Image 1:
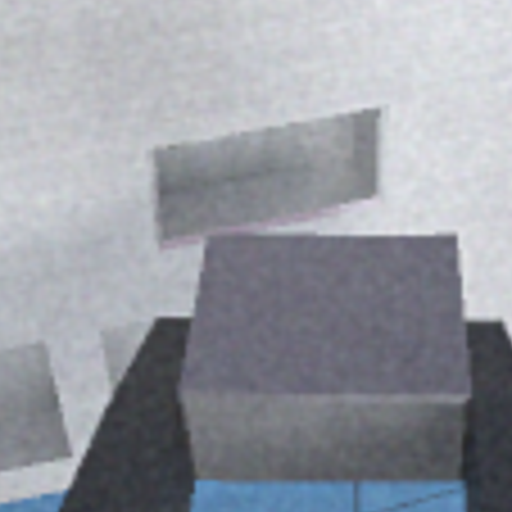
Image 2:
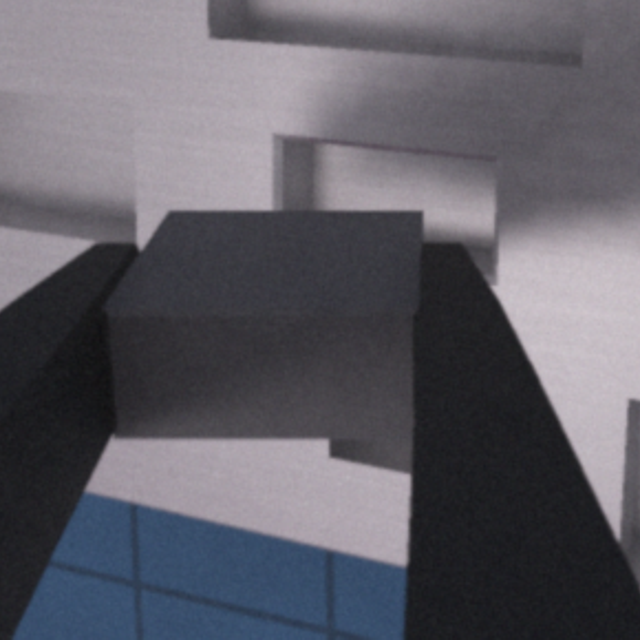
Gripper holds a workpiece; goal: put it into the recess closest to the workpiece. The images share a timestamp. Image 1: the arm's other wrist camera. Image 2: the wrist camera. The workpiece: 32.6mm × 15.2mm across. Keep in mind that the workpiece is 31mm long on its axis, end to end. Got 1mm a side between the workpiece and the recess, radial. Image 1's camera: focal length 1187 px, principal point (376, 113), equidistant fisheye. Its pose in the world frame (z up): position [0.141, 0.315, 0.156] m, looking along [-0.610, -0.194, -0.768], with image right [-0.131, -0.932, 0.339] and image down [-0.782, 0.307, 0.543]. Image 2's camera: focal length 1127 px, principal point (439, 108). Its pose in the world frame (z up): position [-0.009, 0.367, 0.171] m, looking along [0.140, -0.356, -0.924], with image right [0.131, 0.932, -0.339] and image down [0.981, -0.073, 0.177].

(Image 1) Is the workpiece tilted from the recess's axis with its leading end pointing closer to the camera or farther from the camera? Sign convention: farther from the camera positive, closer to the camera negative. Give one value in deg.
10

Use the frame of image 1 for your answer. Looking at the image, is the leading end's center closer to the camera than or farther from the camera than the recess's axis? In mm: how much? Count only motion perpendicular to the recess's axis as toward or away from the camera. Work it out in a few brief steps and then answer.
Image 1: leading end at (333, 276), recess at (272, 179)
Image 2: leading end at (298, 263), recess at (382, 207)
Let g be the gap along the axis, d the offset away from image 1's camera, and s the offset to the right in image 1
s ≈ 1.9 mm
In image 1 it looks 15.2 mm out along the axis: 0.65 g + 0.76 d - 0.01 s = 15.2
In image 2 it looks 0.0 mm across the axis (down is positive): -0.94 d - 0.33 s = 0.0
Solving: g = 24.2 mm, d = -0.7 mm
So: closer, 0.7 mm

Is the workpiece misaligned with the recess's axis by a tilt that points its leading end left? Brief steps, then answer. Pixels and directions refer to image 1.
Leading end at (333, 276)
30 mm back along its center line: (326, 440)
If it were straight, that would be at (414, 440)
The difference has a component of 78.8 px left
At about 8.63 px/mm, that's 78.8 / 8.63 = 9.1 mm
Its rear end leans asin(9.1 / 30) = 18° that way, so its leading end points right
So: no
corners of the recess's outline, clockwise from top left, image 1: (154, 154), (382, 111), (379, 201), (164, 245)
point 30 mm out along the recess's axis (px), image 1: (335, 313)
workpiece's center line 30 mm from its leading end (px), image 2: (263, 375)
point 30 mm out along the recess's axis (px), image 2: (289, 270)
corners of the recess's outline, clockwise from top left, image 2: (278, 140), (494, 164), (490, 278), (279, 247)
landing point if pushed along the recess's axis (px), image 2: (372, 214)
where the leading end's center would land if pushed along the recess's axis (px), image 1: (282, 170)

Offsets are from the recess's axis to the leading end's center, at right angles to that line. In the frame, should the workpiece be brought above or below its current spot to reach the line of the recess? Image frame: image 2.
Above

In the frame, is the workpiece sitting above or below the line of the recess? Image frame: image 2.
Below

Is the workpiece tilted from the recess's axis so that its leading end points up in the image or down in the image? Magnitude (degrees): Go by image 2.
up, 4°
